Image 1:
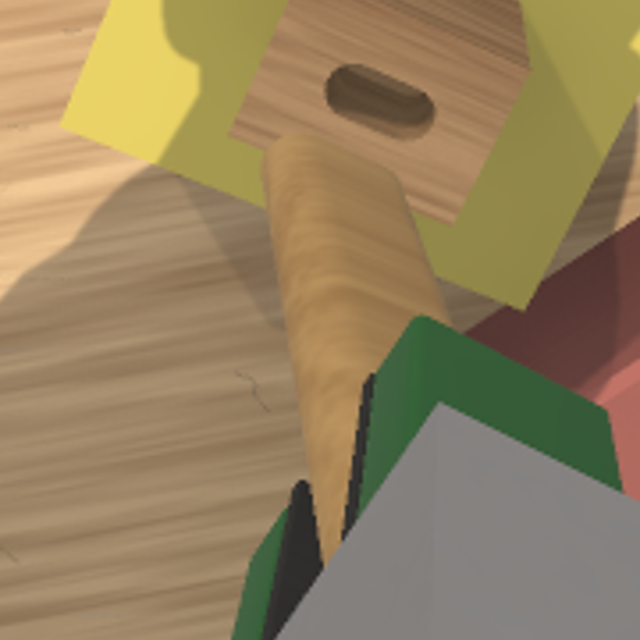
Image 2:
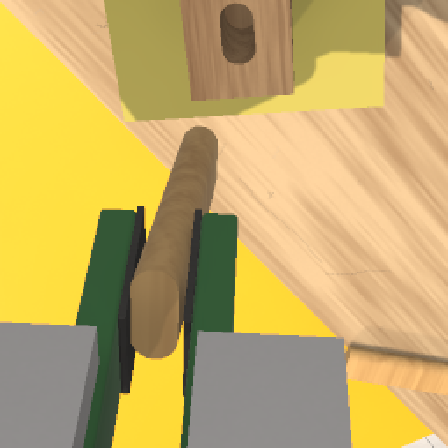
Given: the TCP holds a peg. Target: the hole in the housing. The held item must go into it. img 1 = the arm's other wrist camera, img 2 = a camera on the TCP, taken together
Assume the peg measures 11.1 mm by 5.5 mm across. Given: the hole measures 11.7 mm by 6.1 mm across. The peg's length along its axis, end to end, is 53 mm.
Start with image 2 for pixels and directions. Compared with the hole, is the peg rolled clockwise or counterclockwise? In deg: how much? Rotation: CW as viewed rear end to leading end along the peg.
Clockwise, 7°
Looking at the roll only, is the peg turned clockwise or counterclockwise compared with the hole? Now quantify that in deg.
Clockwise, 7°
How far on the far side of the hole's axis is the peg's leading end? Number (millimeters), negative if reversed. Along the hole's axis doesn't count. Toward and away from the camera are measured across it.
+4.5
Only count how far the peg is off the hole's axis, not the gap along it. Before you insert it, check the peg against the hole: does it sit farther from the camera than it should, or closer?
Farther
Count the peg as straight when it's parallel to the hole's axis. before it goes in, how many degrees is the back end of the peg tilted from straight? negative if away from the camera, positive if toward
+12°
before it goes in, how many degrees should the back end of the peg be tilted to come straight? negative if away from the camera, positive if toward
-12°
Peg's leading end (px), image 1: (333, 181)
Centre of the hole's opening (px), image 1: (380, 102)
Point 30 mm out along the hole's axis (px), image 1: (357, 221)
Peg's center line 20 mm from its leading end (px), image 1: (370, 322)
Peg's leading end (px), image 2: (199, 160)
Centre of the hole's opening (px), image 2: (237, 34)
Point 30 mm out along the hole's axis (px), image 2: (232, 116)
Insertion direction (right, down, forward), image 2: [0.03, -0.66, 0.75]
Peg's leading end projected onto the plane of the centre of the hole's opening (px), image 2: (210, 55)
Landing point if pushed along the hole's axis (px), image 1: (368, 44)
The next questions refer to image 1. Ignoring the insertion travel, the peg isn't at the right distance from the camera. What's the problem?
It's too close to the camera.
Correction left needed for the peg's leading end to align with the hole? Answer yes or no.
No
